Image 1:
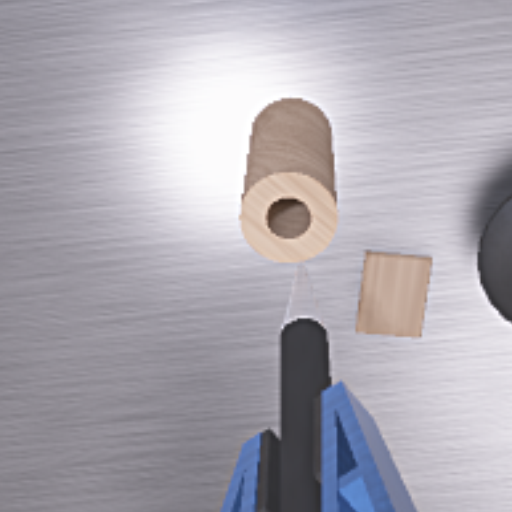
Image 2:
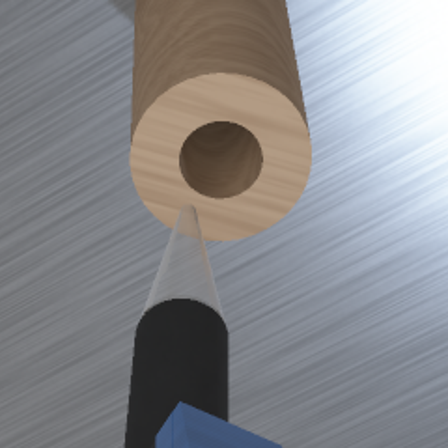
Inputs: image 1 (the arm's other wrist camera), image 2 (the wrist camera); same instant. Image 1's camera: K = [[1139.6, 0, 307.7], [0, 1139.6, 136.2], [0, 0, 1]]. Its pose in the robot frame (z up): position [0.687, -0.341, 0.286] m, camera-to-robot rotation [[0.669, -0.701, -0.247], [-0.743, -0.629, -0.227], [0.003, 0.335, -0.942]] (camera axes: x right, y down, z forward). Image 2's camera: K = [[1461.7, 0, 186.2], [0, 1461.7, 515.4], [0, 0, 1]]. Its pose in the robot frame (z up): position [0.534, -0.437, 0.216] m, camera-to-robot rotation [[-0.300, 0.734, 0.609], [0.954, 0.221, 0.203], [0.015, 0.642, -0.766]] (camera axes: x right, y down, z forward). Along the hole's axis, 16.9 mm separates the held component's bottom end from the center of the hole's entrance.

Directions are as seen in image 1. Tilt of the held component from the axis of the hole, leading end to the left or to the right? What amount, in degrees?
left, 1°
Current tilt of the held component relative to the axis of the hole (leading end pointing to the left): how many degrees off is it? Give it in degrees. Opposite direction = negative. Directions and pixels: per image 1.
1
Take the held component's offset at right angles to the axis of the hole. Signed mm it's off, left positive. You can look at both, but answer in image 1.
-3 mm
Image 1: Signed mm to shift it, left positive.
3 mm
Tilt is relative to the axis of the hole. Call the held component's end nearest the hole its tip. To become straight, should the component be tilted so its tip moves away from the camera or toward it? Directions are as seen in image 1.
It should be tilted so its tip moves away from the camera.
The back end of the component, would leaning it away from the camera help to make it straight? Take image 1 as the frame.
No
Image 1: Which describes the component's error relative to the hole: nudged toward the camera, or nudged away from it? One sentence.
It's nudged away from the camera.
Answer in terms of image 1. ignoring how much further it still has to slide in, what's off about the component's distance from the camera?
it's too far
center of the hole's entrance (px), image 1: (288, 218)
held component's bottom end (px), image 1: (301, 267)
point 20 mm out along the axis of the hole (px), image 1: (287, 257)
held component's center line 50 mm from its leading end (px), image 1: (306, 412)
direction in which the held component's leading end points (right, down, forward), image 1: [-0.02, -0.38, 0.93]
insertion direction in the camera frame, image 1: [0.00, -0.34, 0.94]
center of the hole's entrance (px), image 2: (220, 160)
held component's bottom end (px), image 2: (188, 211)
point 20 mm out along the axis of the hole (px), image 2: (226, 243)
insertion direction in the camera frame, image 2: [-0.01, -0.64, 0.77]
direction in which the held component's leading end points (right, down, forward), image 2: [0.02, -0.62, 0.79]
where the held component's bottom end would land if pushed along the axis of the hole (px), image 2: (186, 142)
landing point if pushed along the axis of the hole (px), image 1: (301, 234)
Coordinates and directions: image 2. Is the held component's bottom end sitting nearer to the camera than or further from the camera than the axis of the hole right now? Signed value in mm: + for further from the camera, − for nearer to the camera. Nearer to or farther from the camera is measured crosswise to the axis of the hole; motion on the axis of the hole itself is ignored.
-3
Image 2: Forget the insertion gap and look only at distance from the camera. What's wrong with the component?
Too close to the camera.
